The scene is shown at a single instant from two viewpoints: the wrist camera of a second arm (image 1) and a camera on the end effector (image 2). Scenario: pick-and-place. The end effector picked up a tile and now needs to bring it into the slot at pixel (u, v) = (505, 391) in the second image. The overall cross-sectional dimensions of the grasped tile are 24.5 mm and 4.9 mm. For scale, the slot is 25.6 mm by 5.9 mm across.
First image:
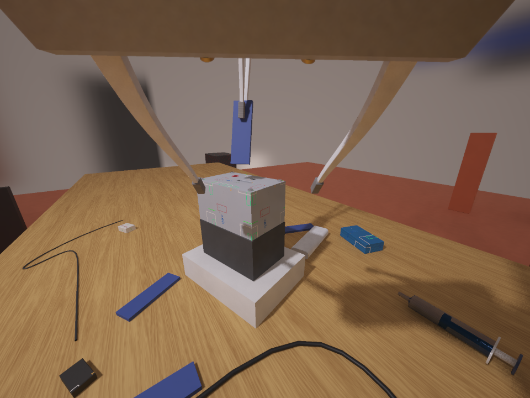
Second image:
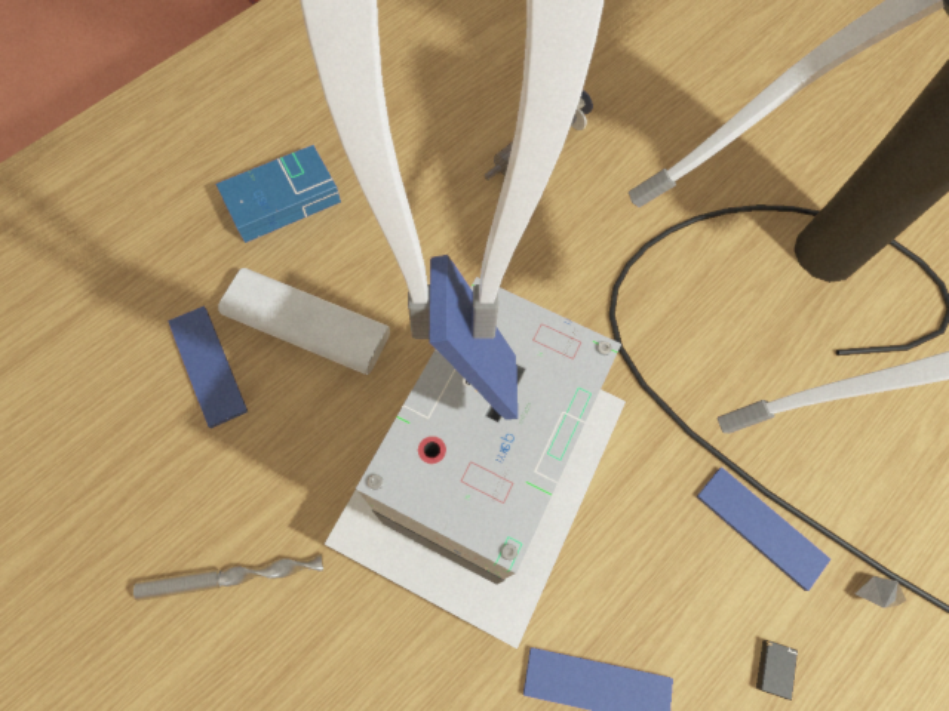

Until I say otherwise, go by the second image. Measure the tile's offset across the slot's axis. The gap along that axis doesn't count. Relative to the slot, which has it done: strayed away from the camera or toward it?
toward

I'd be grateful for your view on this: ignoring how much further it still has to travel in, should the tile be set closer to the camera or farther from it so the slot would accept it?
farther

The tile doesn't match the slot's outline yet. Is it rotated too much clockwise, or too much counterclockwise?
It's rotated too much counterclockwise.

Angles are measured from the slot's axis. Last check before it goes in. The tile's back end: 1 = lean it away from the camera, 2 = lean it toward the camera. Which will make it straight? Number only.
1

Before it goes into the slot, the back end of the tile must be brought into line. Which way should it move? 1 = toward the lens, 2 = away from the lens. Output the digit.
2

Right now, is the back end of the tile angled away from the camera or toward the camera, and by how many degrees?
Toward the camera, 5 degrees

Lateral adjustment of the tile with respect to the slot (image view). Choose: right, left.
Left

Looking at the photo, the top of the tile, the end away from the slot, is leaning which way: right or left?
left

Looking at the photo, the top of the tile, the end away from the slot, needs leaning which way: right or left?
right

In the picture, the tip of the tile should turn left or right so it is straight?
left
